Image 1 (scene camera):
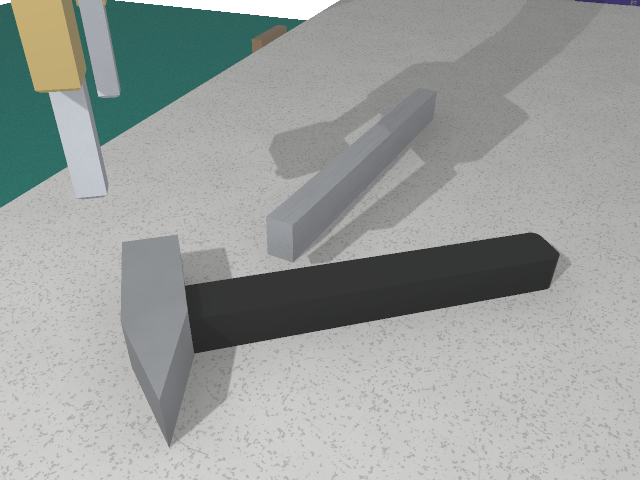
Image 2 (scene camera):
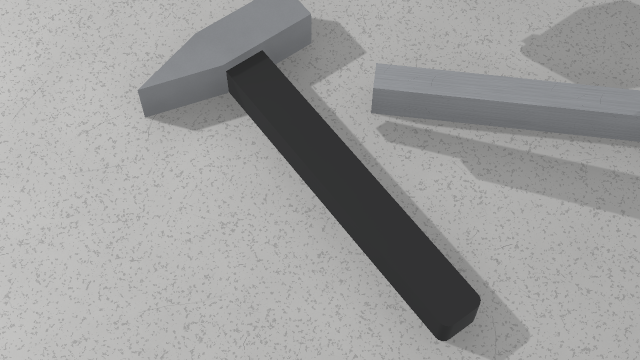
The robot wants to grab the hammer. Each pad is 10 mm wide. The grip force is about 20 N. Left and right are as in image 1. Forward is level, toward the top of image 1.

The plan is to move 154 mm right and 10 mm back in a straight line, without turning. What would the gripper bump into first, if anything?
Nothing
